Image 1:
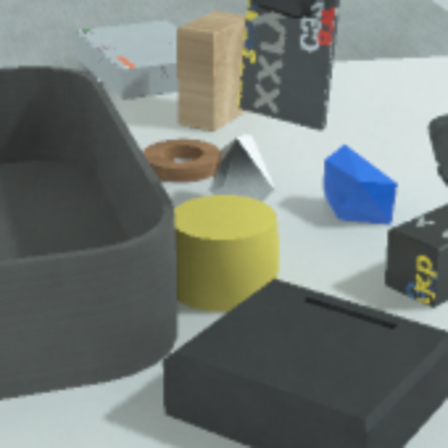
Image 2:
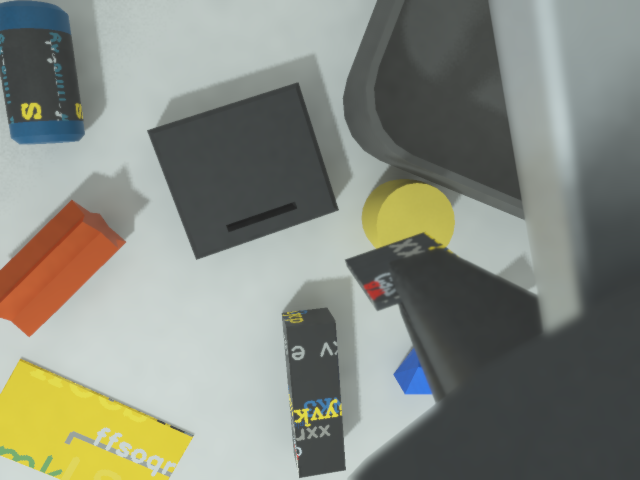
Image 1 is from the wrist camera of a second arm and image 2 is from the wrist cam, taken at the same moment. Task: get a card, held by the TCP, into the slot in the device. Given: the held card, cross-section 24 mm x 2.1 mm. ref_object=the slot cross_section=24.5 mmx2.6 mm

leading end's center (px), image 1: (280, 119)
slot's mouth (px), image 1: (349, 312)
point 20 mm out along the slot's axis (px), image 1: (352, 236)
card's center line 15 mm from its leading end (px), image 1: (287, 59)
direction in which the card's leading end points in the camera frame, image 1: [-0.11, 0.93, 0.34]
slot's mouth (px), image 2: (262, 216)
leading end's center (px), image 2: (385, 248)
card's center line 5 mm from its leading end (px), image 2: (391, 254)
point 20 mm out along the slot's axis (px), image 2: (266, 224)
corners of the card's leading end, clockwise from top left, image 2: (344, 259), (424, 231), (426, 238), (346, 266)
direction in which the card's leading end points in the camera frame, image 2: [-0.17, -0.27, 0.95]
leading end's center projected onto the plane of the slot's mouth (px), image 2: (355, 229)
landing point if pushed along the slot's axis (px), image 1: (278, 258)

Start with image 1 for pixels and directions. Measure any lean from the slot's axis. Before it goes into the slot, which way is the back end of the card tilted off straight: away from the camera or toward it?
The back end is tilted 5° away from the camera.

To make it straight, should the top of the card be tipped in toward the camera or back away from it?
It should be tipped 5 degrees in toward the camera.

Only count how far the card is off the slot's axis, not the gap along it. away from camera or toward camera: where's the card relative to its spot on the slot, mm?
away from camera, 27.3 mm

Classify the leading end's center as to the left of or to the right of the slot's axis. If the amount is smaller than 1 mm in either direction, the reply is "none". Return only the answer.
left

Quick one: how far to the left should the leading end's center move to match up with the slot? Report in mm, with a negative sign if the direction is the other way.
-17.7

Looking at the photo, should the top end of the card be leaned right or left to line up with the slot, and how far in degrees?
Left, 5°

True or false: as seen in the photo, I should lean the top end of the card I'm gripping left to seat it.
True
